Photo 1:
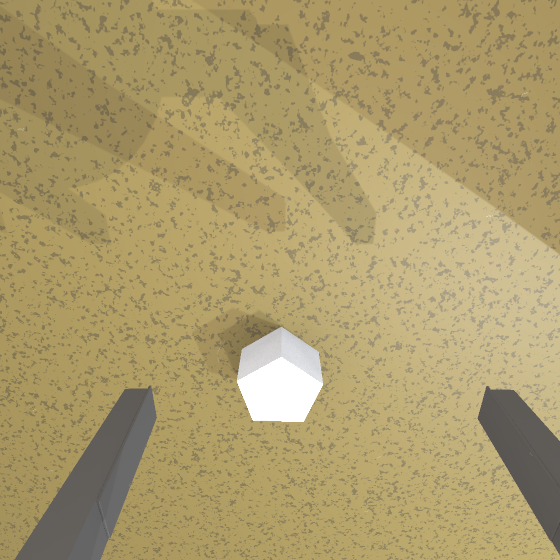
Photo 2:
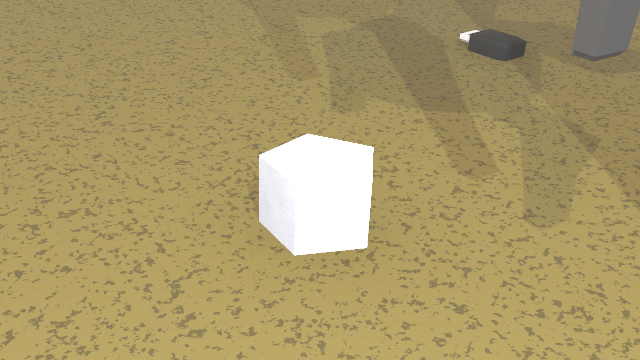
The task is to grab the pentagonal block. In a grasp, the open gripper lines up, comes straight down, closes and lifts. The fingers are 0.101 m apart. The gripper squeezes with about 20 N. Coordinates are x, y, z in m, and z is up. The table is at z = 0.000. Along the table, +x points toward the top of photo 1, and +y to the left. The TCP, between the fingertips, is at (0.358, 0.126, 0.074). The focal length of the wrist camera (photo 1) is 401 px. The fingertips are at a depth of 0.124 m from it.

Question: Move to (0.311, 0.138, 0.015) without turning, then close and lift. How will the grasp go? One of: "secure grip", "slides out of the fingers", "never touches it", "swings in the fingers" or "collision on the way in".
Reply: secure grip

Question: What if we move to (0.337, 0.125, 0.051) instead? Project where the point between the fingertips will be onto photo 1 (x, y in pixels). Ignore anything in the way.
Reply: (312, 403)

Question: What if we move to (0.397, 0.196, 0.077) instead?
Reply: (56, 295)

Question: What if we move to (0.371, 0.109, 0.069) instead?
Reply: (373, 359)

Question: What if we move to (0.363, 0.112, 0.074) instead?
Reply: (364, 390)

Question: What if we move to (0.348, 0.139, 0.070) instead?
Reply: (275, 419)

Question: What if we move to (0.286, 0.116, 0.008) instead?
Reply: (321, 420)

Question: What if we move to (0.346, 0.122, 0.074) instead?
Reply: (328, 432)

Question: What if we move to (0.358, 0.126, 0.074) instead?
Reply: (317, 402)
